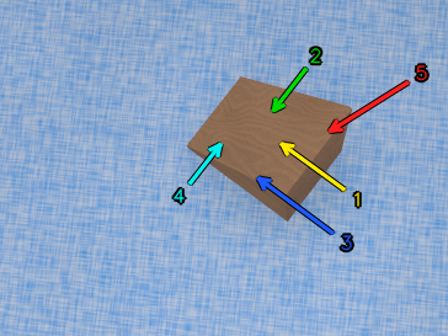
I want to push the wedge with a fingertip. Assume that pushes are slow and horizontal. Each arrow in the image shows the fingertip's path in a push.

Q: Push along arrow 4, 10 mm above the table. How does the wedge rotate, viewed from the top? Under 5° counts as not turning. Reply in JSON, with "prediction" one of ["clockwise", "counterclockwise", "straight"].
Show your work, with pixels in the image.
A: The push goes from [190, 183] to [220, 145].
In the image, it goes mostly up.
The center of mass is at [277, 148]. Projected to the push's height, it's at [278, 152].
The push's line passes left of the center of mass.
Pushing up, left of the center of mass, turns it clockwise.
Answer: {"prediction": "clockwise"}
